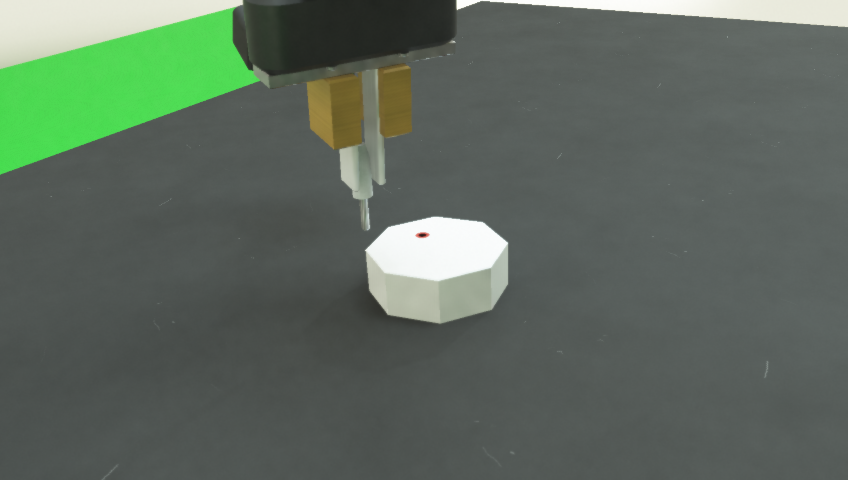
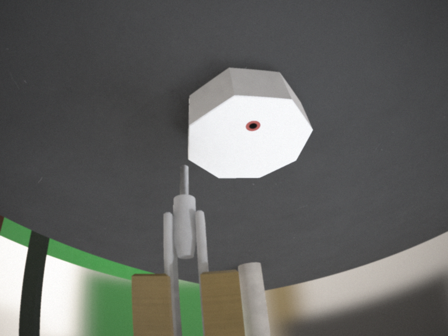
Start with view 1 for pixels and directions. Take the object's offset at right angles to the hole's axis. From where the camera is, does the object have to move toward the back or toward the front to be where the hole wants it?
back

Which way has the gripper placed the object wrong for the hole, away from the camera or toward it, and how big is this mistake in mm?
Toward the camera, 23 mm.

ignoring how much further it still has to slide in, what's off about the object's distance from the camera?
it's too close

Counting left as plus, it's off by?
28 mm

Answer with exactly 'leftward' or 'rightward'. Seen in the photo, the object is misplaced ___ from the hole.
leftward
